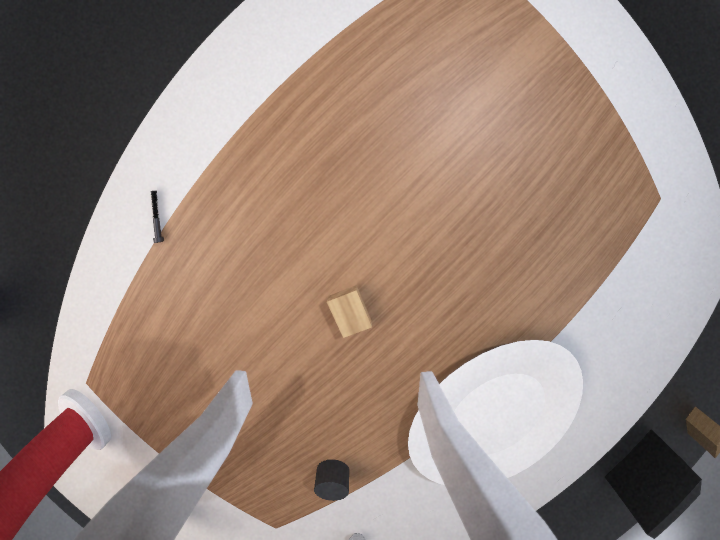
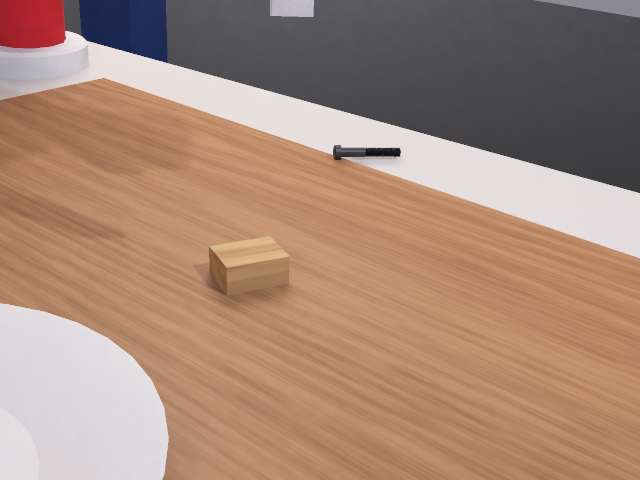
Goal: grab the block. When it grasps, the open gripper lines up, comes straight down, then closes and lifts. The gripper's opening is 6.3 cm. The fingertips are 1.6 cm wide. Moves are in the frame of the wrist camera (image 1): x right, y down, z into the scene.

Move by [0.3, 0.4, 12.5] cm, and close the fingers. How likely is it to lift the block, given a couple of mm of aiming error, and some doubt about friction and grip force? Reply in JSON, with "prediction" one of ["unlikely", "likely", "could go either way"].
{"prediction": "could go either way"}

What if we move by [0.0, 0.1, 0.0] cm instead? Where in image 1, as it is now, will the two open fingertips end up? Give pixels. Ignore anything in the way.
[249, 389] and [418, 391]

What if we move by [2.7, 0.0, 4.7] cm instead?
[330, 357] and [451, 353]
